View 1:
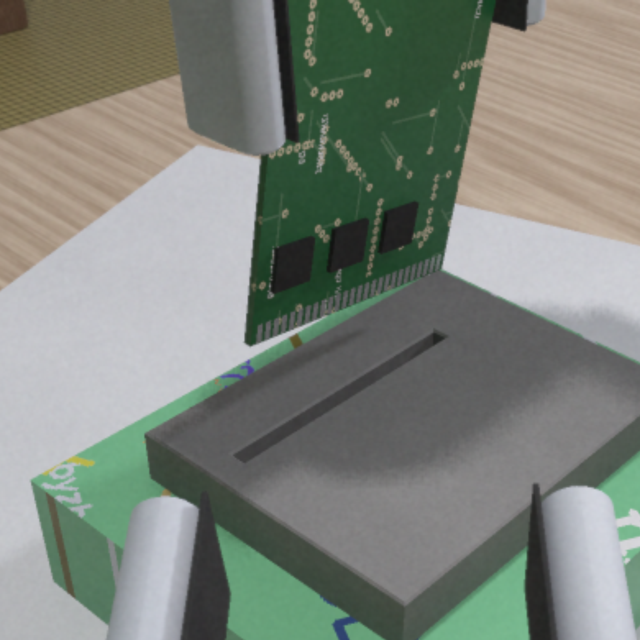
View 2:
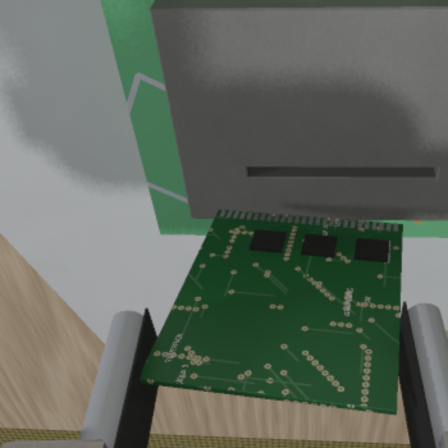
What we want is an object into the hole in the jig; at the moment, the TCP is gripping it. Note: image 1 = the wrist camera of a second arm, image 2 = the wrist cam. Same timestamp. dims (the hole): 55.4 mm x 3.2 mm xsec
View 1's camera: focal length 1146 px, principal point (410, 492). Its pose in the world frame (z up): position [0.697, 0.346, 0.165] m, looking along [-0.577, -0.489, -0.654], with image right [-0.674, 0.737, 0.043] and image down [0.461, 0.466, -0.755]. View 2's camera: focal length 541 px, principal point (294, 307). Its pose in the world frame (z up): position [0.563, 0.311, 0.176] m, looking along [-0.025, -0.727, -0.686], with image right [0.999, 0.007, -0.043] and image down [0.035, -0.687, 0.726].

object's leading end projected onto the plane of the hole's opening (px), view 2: (309, 195)
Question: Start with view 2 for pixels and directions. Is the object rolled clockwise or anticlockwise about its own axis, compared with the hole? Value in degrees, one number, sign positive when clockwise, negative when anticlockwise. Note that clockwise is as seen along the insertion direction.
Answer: 0
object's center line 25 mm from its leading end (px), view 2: (295, 273)
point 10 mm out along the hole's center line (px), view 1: (346, 346)
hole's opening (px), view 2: (341, 173)
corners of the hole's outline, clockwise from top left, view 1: (231, 453), (433, 330), (445, 336), (244, 461)
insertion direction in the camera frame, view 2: [0.04, -0.73, 0.69]
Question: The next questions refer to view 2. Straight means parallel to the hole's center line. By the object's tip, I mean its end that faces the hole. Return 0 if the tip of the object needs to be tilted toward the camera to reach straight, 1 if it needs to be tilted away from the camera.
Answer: 0
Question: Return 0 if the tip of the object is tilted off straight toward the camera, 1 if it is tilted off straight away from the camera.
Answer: 1
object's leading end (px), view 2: (308, 218)
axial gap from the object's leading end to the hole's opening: 0.0115 m
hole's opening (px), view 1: (346, 390)
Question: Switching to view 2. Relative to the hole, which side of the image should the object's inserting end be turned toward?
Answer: Left
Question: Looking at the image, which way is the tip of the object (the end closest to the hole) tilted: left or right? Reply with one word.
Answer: right
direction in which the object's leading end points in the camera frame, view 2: [0.16, -0.68, 0.72]
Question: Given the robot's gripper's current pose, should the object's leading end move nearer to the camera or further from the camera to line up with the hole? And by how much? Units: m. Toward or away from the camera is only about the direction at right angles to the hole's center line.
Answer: 0.0077 m nearer
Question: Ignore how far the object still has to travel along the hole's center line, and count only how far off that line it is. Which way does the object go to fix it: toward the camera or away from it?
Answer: Toward the camera, 7.7 mm.
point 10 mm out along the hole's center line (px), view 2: (342, 192)
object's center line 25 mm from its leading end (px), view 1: (369, 180)
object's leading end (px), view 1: (350, 303)
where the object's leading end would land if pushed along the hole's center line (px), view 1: (350, 354)
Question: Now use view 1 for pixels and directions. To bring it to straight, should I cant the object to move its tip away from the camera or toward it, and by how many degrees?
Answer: Tip away from the camera, 3°
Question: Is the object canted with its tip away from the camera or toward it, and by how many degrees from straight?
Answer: Tip toward the camera, 3°
